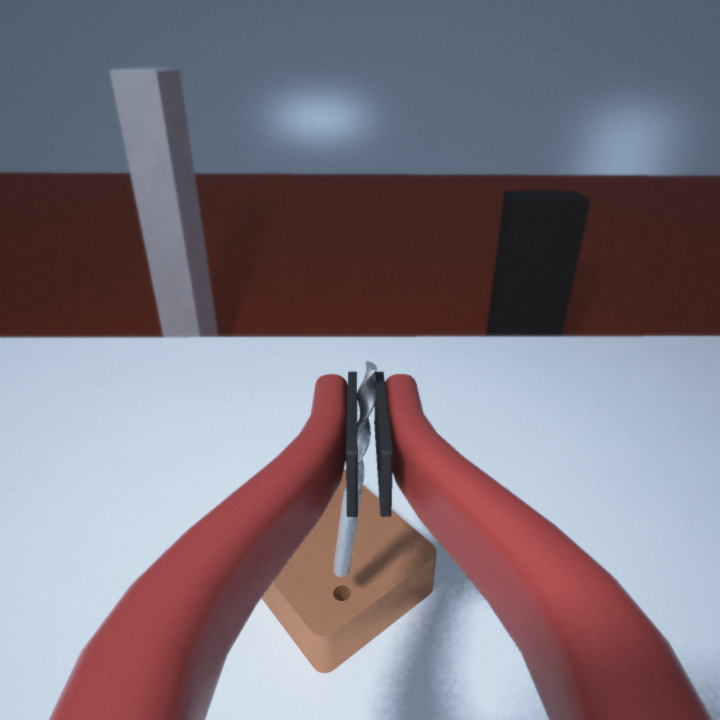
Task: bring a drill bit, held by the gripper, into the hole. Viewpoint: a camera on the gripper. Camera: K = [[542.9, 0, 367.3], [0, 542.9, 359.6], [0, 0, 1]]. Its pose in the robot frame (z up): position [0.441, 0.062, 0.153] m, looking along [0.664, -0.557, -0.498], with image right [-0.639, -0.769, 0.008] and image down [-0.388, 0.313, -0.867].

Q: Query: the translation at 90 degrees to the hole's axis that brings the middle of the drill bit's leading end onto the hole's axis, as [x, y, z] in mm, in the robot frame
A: [1.3, -1.1, 0.0]

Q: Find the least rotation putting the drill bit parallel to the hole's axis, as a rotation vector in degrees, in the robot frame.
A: [-8, 1, 0]

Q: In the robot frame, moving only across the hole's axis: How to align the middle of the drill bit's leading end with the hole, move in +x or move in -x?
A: +x

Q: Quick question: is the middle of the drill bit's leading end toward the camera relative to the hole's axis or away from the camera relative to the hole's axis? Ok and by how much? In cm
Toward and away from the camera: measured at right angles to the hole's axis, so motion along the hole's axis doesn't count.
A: toward, 0.17 cm

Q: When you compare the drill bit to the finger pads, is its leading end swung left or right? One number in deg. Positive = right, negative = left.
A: -7

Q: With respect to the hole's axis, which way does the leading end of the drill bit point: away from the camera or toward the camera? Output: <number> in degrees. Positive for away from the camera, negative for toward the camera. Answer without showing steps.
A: -4

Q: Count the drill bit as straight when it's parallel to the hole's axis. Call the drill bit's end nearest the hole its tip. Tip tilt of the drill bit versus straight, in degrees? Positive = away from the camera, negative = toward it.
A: -4°

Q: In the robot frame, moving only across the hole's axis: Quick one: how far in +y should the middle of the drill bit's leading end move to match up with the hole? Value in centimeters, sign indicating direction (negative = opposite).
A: -0.11

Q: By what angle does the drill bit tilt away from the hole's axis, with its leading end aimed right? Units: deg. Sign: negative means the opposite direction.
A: -7

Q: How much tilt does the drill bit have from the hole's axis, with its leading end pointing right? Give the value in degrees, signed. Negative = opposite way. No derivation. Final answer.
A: -7

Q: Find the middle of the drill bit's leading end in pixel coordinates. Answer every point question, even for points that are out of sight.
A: [341, 571]

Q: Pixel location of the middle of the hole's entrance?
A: [342, 593]

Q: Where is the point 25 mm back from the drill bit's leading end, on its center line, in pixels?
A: [351, 499]

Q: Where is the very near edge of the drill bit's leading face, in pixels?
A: [341, 576]

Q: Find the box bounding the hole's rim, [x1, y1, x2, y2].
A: [333, 585, 350, 601]

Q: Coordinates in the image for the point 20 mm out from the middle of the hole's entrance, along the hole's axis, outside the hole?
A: [340, 544]

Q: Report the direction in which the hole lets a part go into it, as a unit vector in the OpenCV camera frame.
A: [-0.01, 0.87, 0.50]

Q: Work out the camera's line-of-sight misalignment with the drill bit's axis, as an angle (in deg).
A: 43°

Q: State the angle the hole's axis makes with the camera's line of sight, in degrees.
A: 37°

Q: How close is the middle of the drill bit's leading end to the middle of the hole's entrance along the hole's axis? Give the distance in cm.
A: 1.14 cm

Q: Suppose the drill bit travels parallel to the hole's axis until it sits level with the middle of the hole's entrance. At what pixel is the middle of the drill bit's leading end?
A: [341, 598]
